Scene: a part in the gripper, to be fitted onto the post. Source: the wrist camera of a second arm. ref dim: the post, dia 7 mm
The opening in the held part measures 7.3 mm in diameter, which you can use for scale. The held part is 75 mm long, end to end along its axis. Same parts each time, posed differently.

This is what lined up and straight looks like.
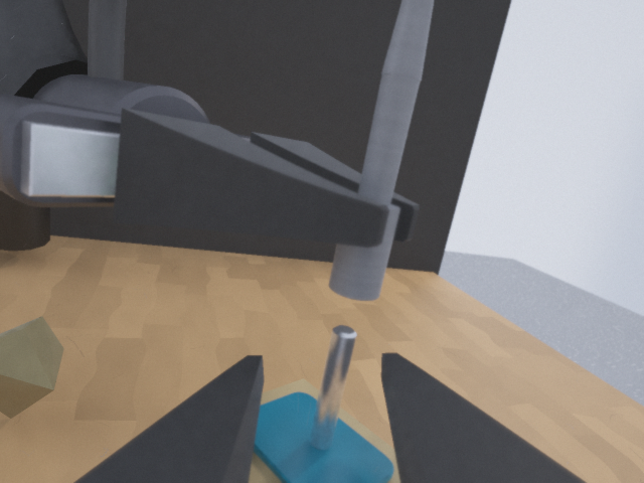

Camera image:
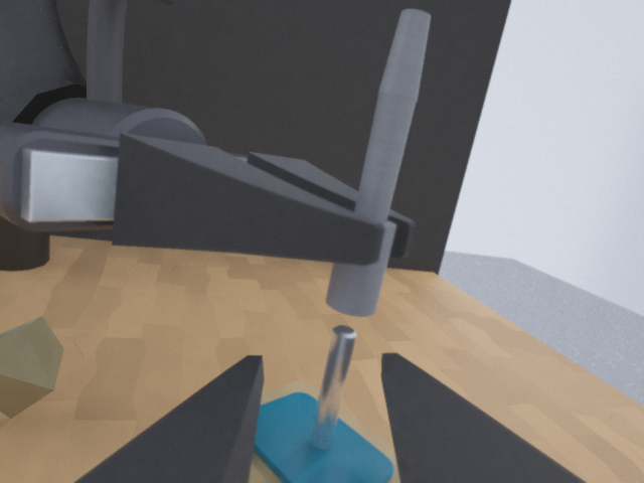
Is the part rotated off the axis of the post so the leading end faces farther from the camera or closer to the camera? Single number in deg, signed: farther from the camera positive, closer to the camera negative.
0
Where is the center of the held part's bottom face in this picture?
(350, 306)
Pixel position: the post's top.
(345, 329)

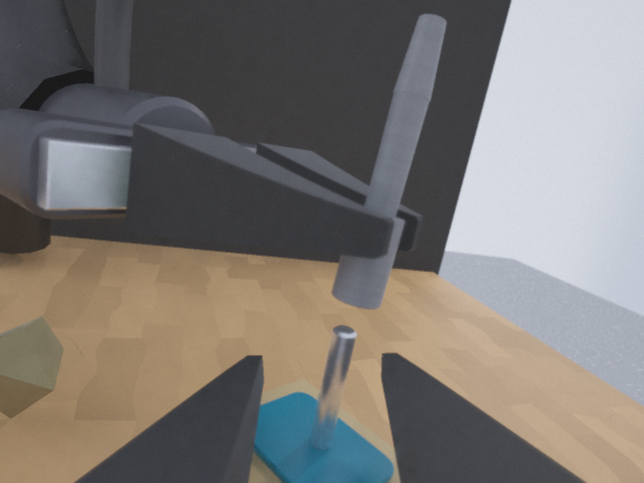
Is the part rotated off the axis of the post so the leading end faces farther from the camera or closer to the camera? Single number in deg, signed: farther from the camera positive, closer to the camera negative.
-4
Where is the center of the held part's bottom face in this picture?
(355, 299)
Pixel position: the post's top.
(345, 329)

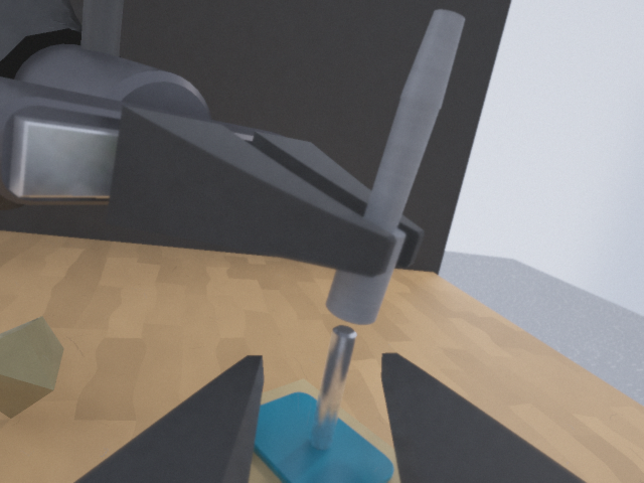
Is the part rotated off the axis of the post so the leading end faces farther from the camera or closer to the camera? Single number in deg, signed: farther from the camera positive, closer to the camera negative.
+2
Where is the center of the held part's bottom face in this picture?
(350, 311)
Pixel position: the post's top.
(345, 329)

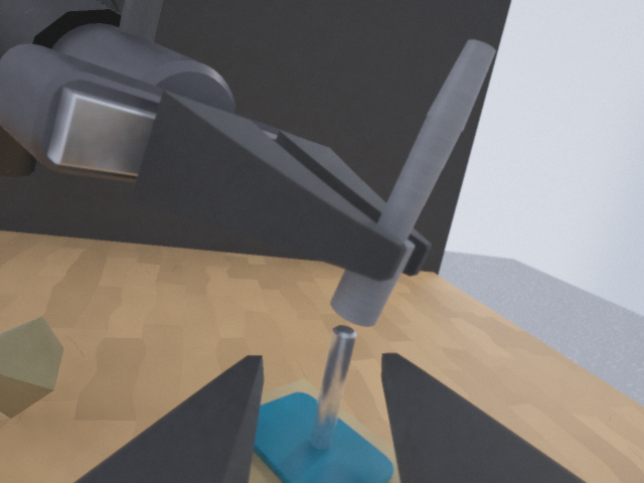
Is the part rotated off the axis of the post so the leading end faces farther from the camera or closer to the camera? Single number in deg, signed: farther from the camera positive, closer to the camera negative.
+1
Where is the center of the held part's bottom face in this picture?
(352, 312)
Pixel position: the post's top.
(345, 329)

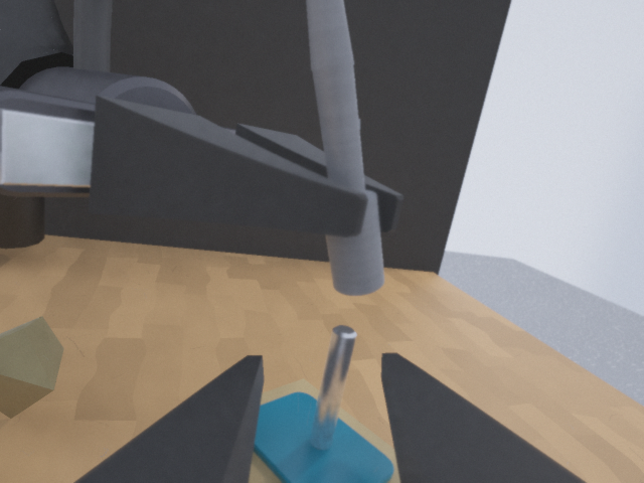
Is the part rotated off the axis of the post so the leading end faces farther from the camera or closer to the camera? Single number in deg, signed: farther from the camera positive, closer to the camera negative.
+13
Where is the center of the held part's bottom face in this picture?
(358, 283)
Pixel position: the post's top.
(345, 329)
